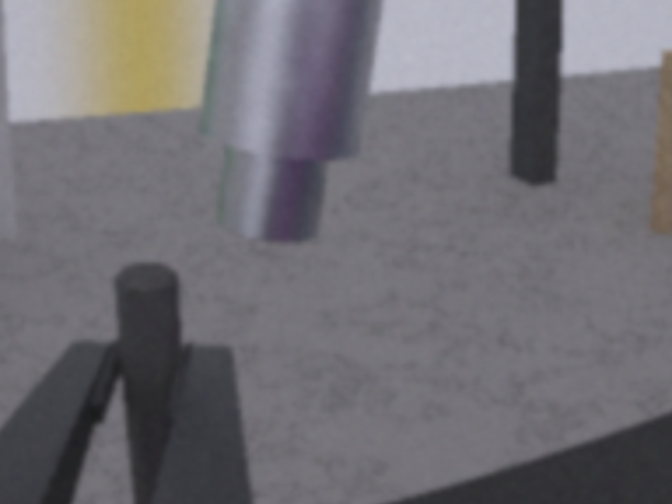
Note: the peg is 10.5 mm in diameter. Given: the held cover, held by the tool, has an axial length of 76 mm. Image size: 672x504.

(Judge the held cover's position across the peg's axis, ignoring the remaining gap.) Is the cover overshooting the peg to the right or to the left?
right
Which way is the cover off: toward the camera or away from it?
Away from the camera, 16.2 mm.
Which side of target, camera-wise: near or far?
Far.
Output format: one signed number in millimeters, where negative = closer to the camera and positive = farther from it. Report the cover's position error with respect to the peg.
16.2
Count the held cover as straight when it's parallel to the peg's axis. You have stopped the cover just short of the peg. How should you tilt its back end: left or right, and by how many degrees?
Left, 9°
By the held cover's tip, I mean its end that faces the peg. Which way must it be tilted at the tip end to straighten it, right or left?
right
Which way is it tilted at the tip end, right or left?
left
